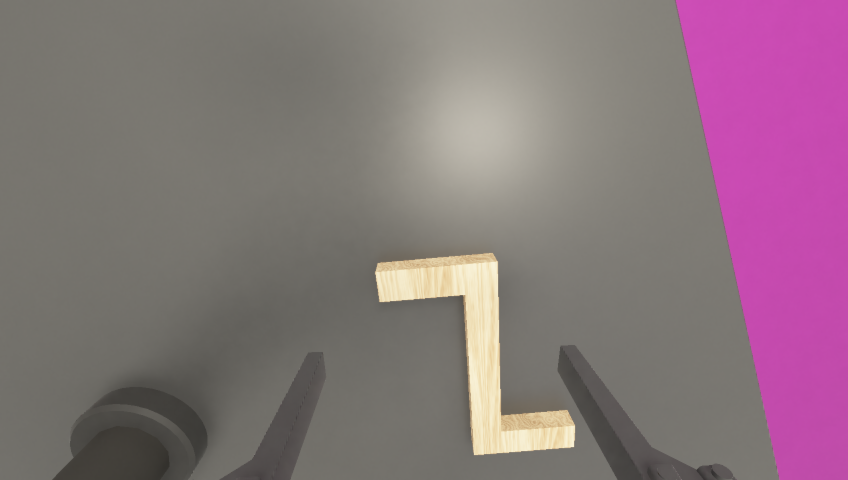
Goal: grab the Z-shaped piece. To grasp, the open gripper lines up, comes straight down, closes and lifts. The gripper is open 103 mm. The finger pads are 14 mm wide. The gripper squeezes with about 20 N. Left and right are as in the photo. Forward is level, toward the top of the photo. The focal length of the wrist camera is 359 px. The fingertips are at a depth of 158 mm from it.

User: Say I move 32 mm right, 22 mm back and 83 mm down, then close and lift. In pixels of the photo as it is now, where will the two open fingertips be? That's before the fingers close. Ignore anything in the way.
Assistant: [405, 310] and [556, 306]

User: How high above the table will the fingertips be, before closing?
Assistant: 8 mm

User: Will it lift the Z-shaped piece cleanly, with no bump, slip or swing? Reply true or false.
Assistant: true
